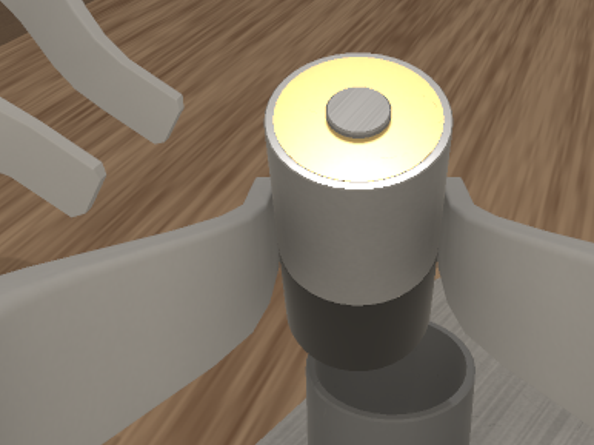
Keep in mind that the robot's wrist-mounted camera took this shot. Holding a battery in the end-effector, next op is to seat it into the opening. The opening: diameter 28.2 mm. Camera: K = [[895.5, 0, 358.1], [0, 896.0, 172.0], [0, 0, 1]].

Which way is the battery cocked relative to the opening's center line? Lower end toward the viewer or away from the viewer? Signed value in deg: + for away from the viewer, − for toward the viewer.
+24
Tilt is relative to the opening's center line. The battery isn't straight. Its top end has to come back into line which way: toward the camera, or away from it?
away
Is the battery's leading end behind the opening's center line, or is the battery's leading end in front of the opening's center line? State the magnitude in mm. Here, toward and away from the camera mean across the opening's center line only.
0.7 mm behind
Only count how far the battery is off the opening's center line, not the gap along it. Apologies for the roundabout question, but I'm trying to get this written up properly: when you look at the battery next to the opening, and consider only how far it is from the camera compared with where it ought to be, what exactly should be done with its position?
Move it closer to the camera
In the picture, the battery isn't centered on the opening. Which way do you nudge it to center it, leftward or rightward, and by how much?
Rightward, 6.0 mm
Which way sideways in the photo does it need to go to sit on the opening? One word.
right
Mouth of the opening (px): (390, 362)
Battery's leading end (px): (358, 306)
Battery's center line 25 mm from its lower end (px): (358, 224)
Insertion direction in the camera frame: [-0.01, 0.89, 0.45]
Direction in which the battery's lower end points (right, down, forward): [0.00, 0.64, 0.77]
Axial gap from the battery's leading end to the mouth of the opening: 11.8 mm
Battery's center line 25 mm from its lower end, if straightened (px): (359, 183)
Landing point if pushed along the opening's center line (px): (358, 359)
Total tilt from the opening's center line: 24 degrees
